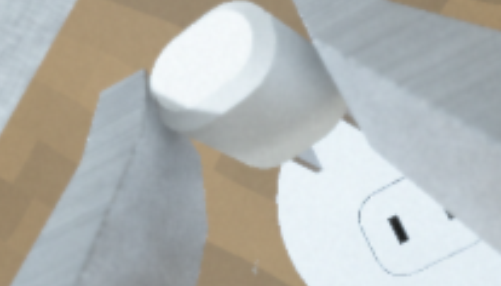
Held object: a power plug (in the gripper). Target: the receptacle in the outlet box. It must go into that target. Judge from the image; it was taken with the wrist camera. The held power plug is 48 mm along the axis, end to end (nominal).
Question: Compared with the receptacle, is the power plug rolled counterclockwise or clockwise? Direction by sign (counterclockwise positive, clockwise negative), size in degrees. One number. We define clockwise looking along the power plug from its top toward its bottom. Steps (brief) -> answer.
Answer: Across its bottom, its midline runs from (311, 161) to (373, 122)
Matched to the receptacle, that would run from (311, 161) to (373, 122)
So it's rolled about 0°
Final answer: 0
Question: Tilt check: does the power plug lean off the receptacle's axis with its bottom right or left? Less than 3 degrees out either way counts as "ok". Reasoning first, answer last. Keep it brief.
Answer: Bottom at (341, 142)
30 mm back along its center line: (261, 95)
If it were straight, that would be at (279, 82)
The difference has a component of 20.1 px left
At about 5.68 px/mm, that's 20.1 / 5.68 = 3.5 mm
Its top leans asin(3.5 / 30) = 7° that way, so its bottom points right
Final answer: Right
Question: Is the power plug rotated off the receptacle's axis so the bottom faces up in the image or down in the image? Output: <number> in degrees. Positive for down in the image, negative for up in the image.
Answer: -3
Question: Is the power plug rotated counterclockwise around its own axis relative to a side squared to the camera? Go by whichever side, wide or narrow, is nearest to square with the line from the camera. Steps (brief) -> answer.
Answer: Across its bottom, its midline runs from (311, 161) to (373, 122)
Square to the camera, that would run from (322, 173) to (361, 110)
So it's rolled about 29° clockwise
Final answer: No
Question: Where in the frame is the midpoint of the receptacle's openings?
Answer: (422, 217)
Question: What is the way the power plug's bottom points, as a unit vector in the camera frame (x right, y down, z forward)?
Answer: [0.67, 0.26, 0.69]
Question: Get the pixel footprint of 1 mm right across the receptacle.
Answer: 4.3
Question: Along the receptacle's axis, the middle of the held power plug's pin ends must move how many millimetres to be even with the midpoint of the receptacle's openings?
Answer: 55.4 mm
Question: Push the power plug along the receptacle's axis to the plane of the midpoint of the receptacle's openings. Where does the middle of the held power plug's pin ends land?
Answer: (424, 220)
